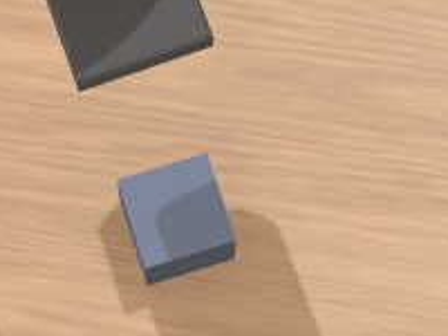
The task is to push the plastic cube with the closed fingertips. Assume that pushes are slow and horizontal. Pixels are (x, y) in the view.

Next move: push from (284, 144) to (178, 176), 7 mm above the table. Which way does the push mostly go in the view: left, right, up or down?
left

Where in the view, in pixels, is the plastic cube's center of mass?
(176, 220)

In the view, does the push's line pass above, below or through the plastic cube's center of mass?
Above it

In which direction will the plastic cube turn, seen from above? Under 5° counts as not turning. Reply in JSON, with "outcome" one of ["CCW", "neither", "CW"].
{"outcome": "CCW"}
